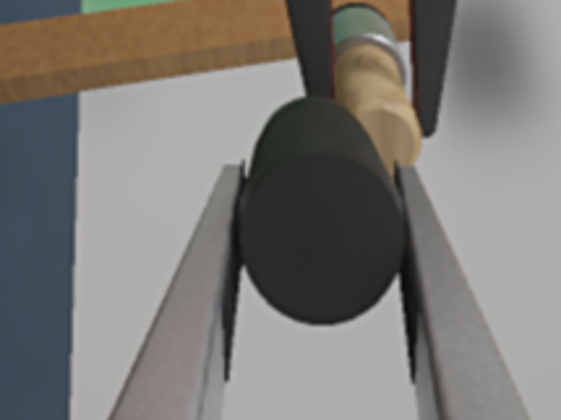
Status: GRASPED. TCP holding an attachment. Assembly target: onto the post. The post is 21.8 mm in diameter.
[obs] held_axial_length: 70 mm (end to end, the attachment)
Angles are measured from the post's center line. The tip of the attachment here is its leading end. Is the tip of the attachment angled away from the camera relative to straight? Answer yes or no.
yes
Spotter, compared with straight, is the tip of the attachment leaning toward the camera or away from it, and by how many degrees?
Away from the camera, 10.6°
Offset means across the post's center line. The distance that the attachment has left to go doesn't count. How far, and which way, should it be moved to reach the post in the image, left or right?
17.4 mm right
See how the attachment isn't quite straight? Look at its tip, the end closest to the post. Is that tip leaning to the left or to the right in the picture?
Left
